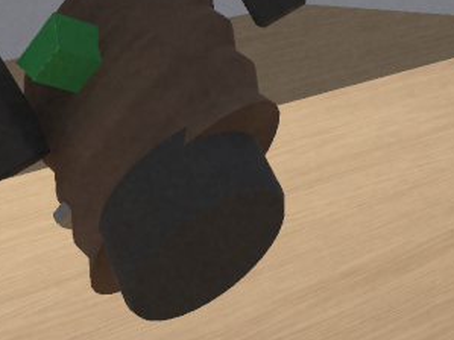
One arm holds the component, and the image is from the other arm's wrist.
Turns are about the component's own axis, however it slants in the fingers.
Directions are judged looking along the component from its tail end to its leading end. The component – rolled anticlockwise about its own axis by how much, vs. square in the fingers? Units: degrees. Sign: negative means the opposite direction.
-27
